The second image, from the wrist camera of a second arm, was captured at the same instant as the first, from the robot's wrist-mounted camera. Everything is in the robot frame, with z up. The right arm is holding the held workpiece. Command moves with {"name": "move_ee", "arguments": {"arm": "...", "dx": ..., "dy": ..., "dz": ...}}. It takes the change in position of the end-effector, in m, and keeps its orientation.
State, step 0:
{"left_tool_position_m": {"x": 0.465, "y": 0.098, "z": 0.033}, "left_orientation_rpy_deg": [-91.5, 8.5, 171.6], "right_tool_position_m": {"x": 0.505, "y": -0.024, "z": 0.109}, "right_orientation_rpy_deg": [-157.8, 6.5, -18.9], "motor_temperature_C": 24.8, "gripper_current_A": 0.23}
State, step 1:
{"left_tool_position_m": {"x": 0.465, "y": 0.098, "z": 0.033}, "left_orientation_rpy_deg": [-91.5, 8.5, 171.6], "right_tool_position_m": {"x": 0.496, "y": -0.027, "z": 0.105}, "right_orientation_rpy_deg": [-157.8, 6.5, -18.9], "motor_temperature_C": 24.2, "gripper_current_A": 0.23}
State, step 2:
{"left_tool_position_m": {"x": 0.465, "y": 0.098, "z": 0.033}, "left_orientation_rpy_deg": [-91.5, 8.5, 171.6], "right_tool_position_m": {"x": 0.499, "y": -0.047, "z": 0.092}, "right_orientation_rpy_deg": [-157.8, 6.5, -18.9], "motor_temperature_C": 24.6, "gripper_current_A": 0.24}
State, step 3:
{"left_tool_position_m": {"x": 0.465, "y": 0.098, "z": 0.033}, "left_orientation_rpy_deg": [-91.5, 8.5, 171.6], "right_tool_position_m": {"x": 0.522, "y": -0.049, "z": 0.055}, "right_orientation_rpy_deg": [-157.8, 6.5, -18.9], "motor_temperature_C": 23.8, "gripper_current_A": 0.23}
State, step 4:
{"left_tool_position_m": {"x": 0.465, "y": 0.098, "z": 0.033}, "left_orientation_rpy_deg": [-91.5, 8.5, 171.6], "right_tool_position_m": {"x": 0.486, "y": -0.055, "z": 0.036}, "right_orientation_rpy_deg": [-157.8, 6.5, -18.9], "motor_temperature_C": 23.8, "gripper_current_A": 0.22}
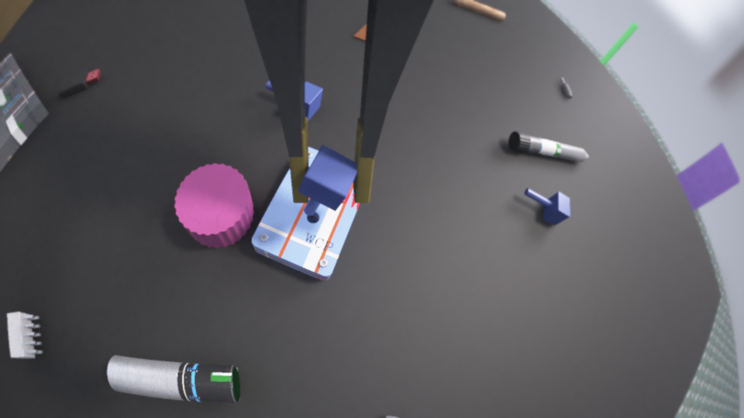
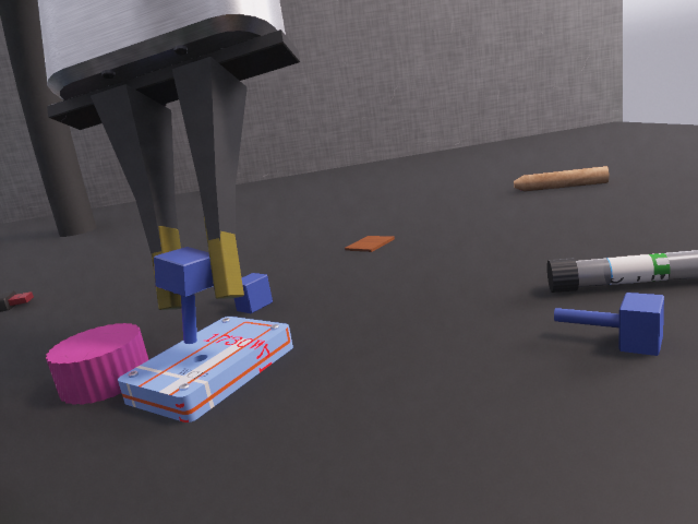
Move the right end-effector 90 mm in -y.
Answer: {"name": "move_ee", "arguments": {"arm": "right", "dx": 0.000, "dy": -0.090, "dz": 0.000}}
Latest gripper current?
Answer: 0.22 A
